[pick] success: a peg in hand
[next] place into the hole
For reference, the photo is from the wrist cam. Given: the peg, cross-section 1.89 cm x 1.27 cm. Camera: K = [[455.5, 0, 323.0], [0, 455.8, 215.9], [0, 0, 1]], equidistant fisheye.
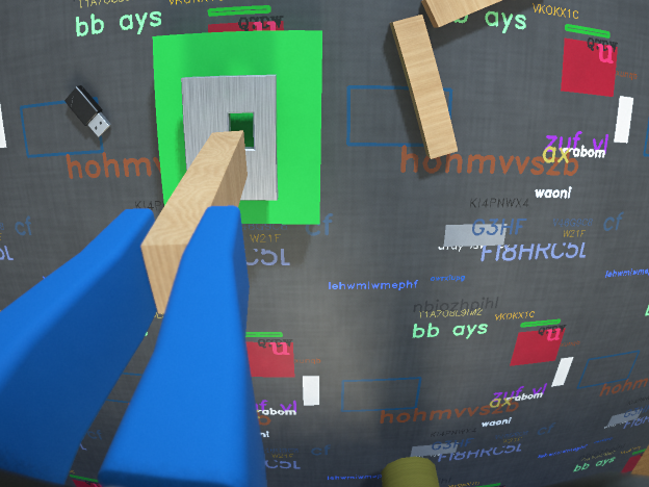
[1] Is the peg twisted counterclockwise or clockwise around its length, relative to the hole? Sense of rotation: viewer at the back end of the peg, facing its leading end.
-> Counterclockwise
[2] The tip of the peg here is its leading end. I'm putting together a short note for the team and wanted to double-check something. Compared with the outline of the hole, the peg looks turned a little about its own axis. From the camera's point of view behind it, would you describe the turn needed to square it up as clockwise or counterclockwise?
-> Clockwise
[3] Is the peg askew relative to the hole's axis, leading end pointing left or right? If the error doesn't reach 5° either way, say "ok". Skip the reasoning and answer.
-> ok
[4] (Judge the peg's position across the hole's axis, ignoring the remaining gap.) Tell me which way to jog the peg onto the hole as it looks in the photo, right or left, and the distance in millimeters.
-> Left, 5.1 millimeters
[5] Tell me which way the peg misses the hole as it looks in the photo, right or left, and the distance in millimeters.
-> Right, 5.1 millimeters
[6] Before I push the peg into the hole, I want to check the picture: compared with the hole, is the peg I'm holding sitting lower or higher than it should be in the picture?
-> higher
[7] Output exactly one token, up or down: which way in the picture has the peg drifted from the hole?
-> up
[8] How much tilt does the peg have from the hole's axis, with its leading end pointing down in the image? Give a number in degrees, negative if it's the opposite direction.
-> -4
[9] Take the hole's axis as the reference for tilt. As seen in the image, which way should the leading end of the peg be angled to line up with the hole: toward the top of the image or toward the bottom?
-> bottom
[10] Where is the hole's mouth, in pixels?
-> (240, 131)
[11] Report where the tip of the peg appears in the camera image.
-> (230, 154)
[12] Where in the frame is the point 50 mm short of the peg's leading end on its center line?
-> (206, 206)
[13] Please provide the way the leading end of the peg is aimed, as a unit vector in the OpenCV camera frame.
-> [-0.04, -0.44, 0.90]
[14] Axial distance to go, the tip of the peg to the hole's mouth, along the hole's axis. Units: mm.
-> Can't tell exactly when looking along the axis: about 56 to 81 mm. A look from the side would settle it.
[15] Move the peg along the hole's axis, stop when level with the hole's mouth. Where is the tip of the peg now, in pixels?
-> (250, 126)
